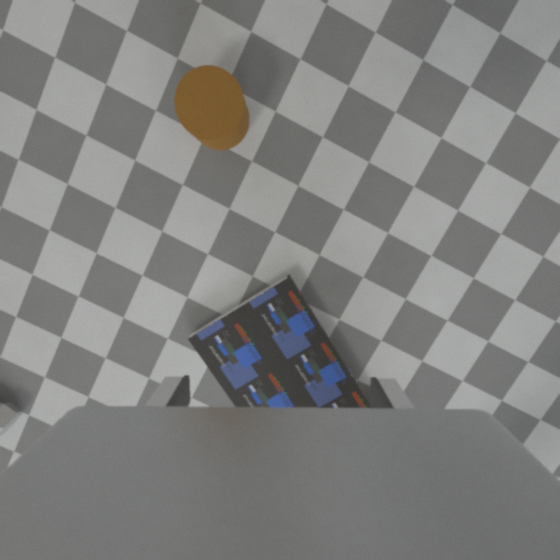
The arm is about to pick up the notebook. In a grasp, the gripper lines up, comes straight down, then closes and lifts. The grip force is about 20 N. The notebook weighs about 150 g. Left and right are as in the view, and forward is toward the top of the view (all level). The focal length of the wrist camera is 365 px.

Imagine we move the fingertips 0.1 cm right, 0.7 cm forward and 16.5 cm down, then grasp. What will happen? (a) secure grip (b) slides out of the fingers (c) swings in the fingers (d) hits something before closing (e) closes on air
b

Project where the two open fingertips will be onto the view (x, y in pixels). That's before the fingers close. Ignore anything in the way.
[242, 279] and [321, 280]

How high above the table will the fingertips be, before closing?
1.0 cm
